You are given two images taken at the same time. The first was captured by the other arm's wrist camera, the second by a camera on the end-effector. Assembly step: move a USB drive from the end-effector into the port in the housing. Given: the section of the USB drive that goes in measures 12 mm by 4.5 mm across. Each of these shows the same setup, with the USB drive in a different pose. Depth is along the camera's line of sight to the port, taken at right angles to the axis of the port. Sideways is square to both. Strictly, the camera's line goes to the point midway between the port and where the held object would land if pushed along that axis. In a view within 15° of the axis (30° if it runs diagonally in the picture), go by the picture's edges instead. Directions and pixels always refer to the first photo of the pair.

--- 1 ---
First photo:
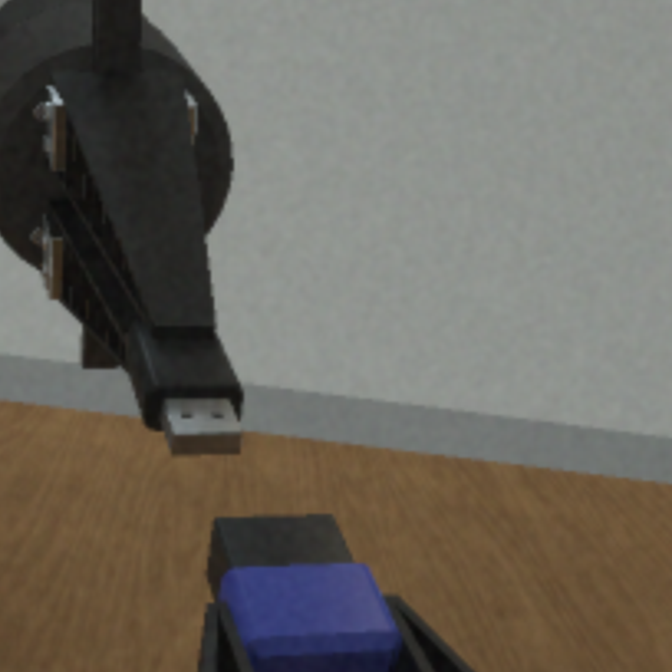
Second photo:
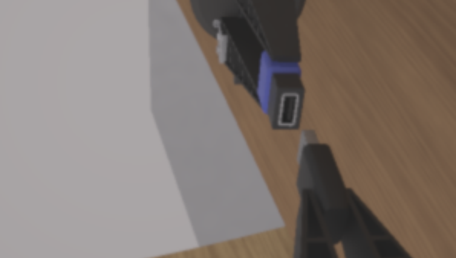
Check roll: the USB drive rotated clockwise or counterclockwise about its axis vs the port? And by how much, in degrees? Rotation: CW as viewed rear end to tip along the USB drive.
0°
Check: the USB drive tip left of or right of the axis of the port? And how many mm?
4 mm left

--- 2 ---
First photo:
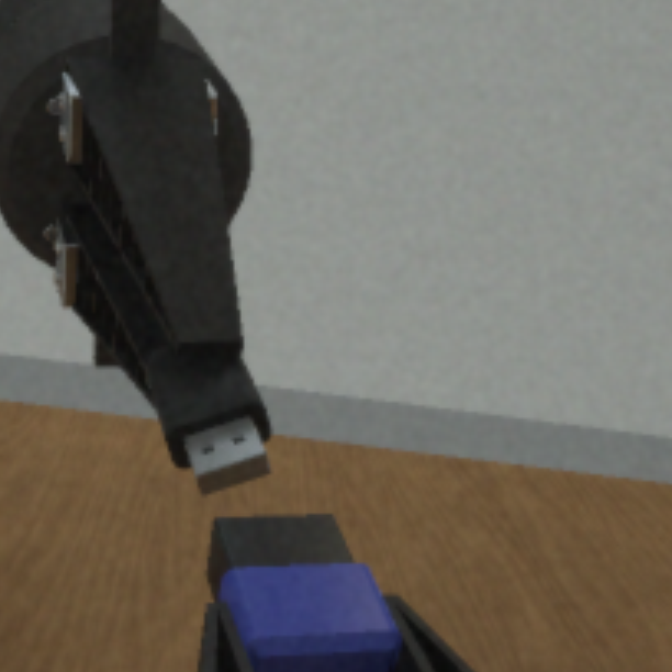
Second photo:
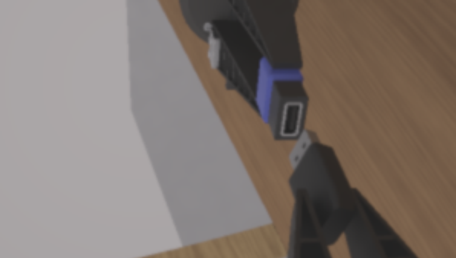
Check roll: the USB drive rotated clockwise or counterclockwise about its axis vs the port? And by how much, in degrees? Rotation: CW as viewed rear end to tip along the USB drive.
20° clockwise
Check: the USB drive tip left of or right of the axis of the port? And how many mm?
1 mm left
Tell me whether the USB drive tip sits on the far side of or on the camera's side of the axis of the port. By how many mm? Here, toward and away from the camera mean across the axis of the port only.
1 mm to the camera's side

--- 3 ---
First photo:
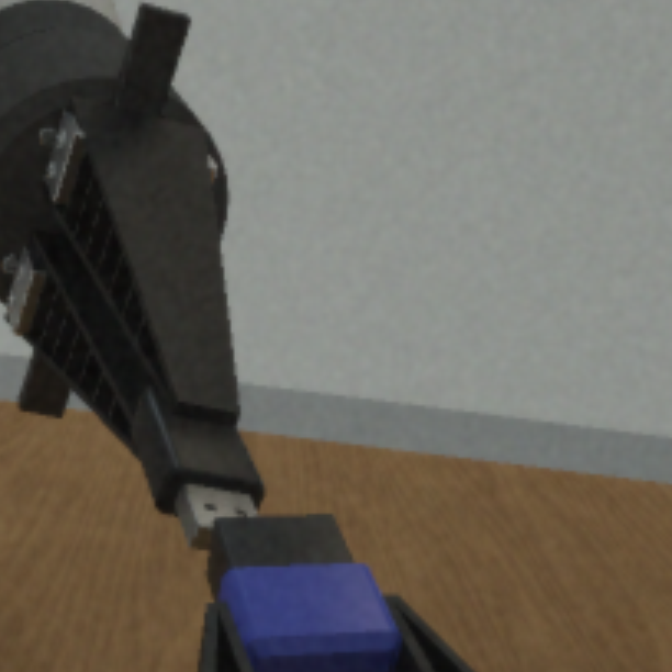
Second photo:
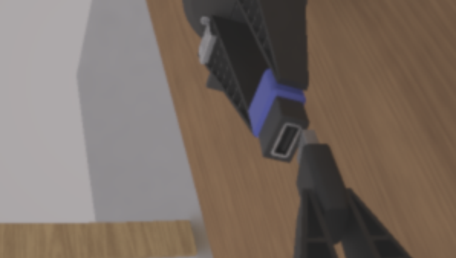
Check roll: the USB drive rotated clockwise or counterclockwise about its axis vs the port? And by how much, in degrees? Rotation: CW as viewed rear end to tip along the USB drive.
15° counterclockwise
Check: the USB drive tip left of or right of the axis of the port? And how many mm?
6 mm left
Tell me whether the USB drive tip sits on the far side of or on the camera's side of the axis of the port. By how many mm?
2 mm to the far side

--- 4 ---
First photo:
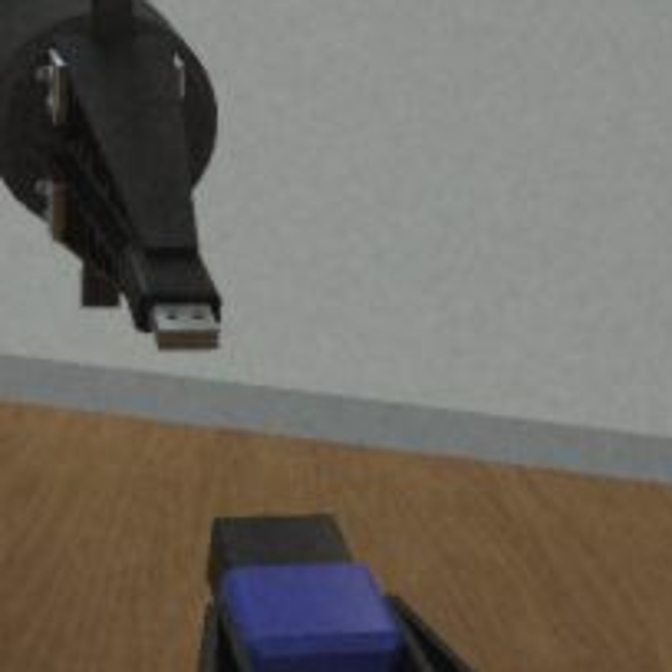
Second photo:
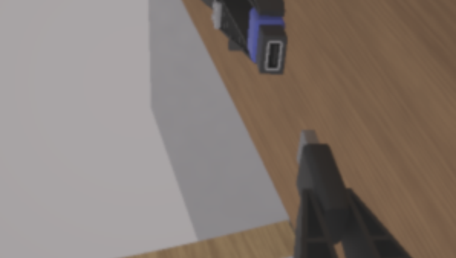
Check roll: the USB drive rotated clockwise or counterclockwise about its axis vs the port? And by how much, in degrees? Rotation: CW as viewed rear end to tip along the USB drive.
0°
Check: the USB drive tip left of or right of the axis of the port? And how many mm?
0 mm
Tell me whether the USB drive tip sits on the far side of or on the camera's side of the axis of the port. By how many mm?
0 mm

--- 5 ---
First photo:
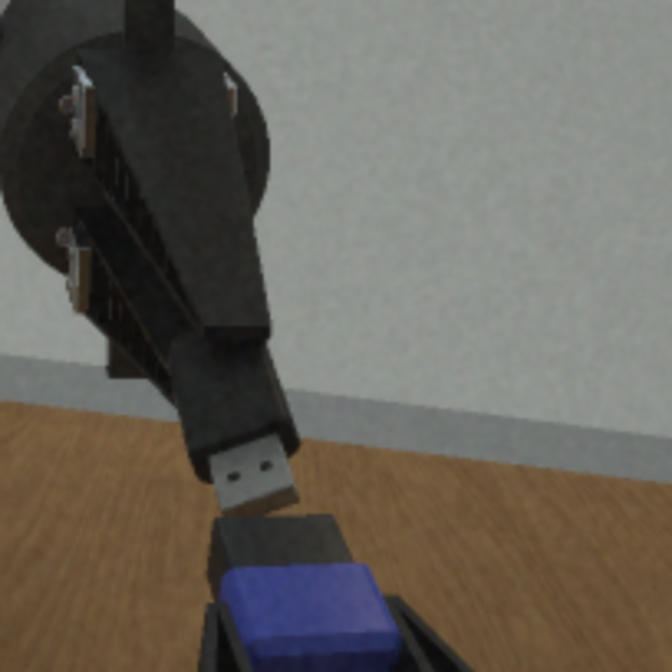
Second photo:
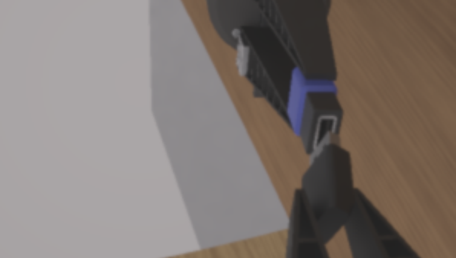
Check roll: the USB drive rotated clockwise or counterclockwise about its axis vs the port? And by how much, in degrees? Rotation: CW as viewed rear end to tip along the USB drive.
24° clockwise
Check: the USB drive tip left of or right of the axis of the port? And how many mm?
1 mm right
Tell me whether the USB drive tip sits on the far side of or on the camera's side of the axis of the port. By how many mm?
1 mm to the camera's side
